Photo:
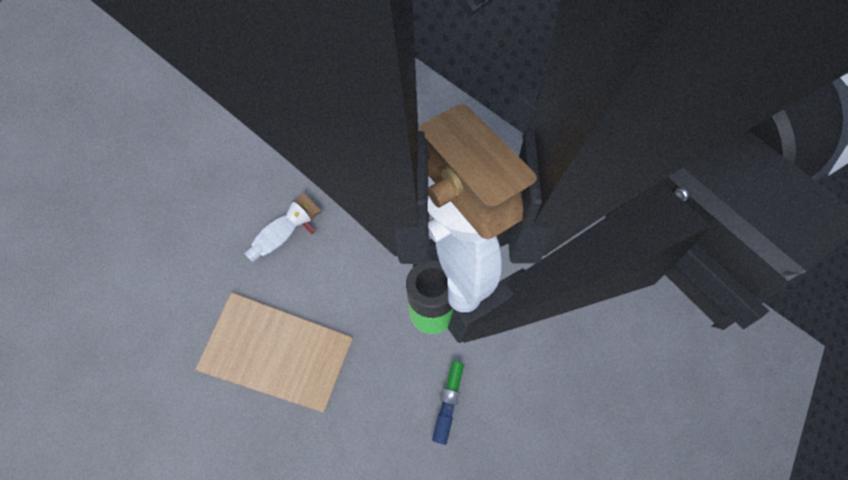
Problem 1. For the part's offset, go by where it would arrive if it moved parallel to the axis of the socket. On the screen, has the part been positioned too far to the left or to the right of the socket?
It has been positioned too far to the right.

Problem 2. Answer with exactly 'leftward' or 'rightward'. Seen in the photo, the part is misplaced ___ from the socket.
rightward

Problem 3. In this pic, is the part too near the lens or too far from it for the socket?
Too near

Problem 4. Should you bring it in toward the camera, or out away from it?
Out away from it
